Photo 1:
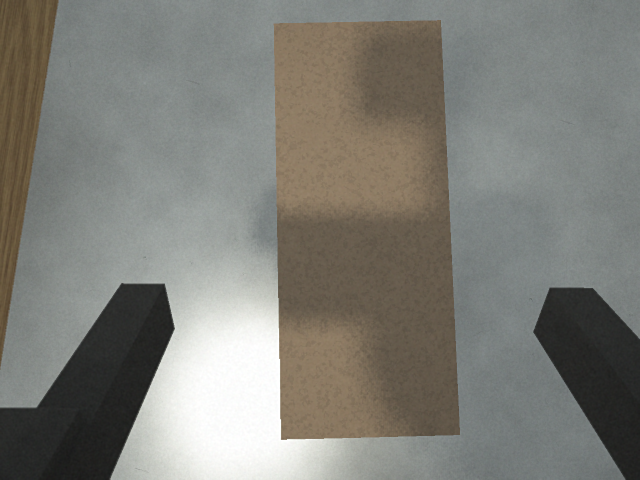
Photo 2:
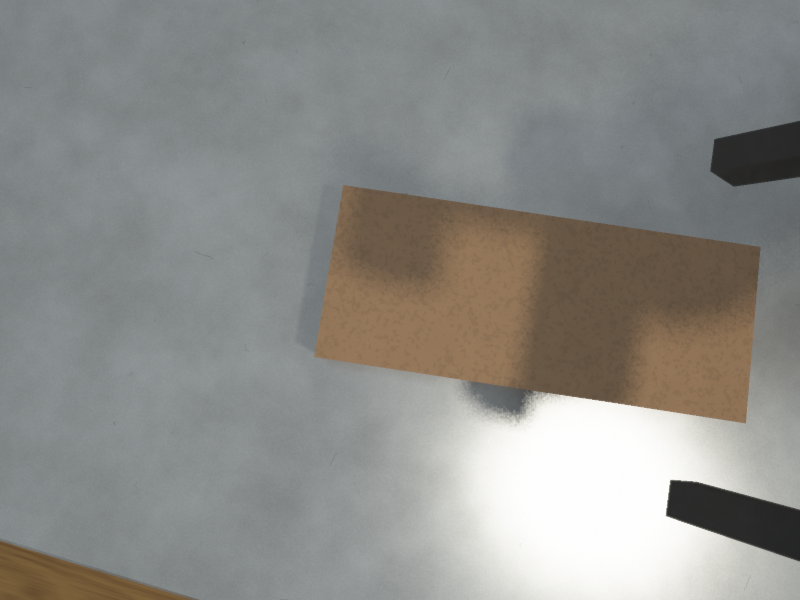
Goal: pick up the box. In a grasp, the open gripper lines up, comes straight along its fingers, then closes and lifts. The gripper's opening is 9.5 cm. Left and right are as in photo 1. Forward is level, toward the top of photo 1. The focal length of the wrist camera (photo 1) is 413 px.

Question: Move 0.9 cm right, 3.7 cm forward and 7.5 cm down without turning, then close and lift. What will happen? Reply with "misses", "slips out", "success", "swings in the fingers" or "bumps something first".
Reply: misses
